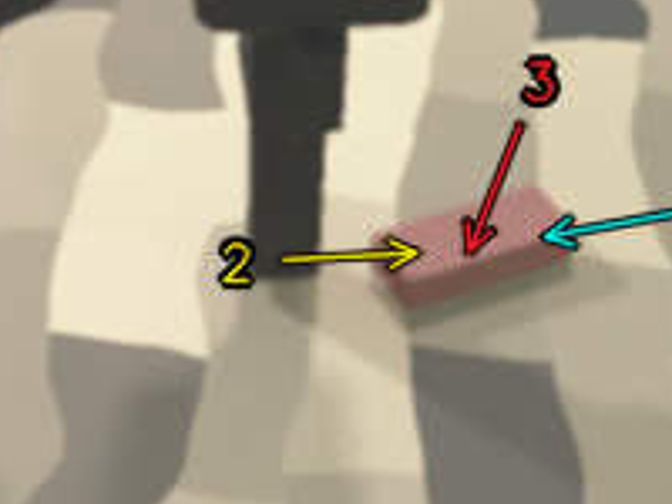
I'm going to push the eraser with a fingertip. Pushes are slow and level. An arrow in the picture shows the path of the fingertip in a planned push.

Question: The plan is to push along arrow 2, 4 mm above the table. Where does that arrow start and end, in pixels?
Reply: From (282, 259) to (416, 252)

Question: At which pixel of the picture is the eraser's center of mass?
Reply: (471, 246)

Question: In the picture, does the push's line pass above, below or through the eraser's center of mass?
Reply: Through it

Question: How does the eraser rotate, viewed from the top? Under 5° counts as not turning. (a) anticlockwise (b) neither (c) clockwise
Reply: b
